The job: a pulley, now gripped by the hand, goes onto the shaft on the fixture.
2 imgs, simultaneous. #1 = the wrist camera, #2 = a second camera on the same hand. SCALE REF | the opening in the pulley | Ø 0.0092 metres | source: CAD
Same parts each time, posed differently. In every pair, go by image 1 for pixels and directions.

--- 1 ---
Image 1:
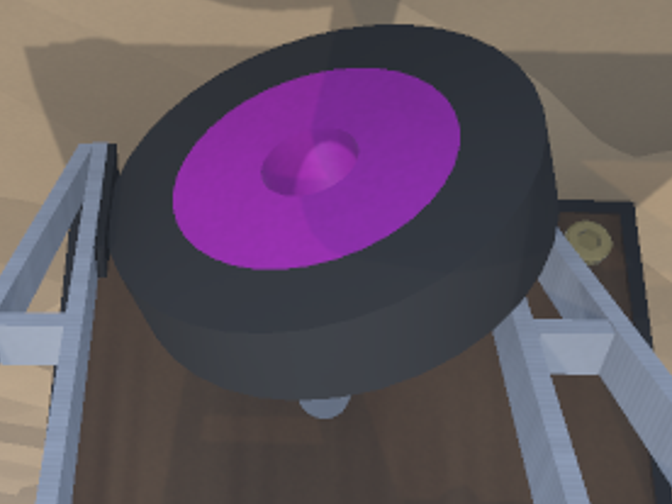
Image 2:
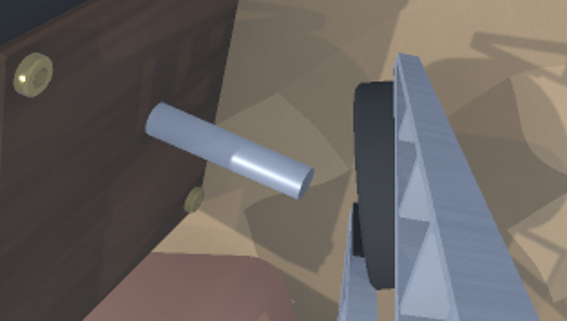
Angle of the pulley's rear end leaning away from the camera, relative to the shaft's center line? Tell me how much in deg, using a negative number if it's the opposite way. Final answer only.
14.5
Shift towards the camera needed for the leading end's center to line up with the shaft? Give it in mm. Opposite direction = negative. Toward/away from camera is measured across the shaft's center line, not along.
2.1

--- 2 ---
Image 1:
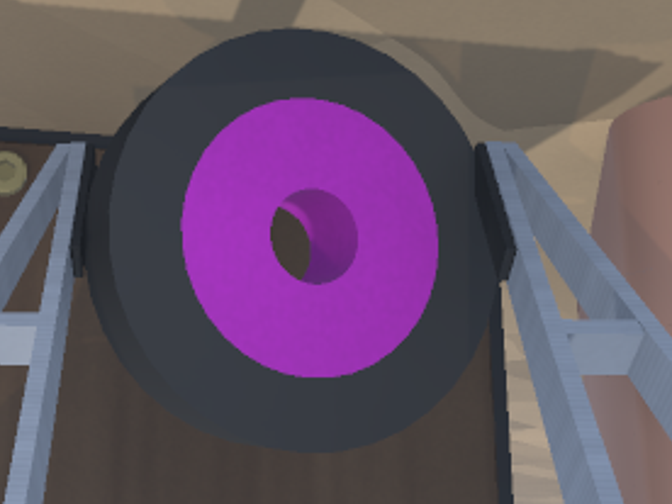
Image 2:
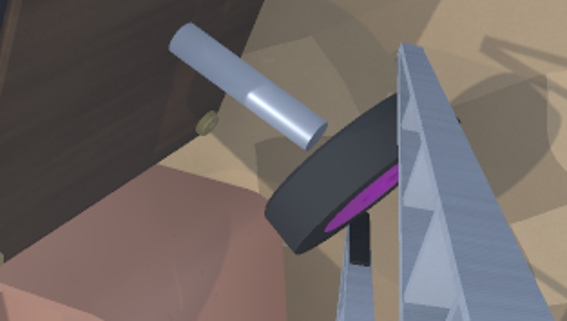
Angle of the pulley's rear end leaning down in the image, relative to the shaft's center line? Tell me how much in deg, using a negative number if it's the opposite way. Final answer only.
9.0
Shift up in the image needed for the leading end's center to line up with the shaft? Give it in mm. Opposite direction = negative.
-3.4

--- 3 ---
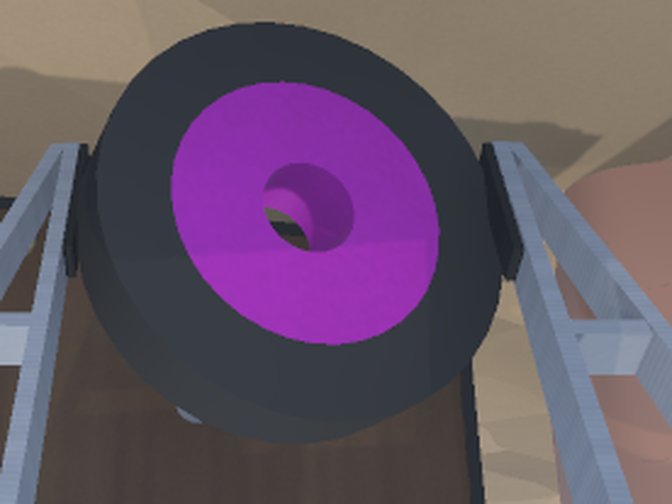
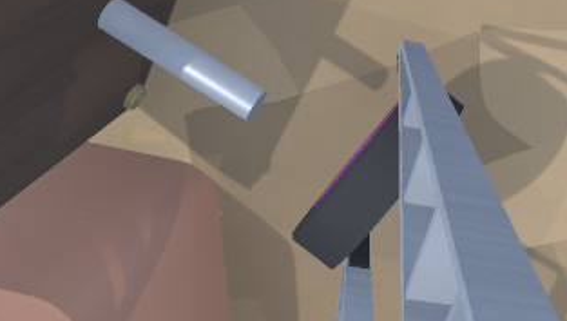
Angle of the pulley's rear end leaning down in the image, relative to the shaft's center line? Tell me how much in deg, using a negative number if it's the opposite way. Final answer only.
0.6
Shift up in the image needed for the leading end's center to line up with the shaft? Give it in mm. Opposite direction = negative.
-1.0
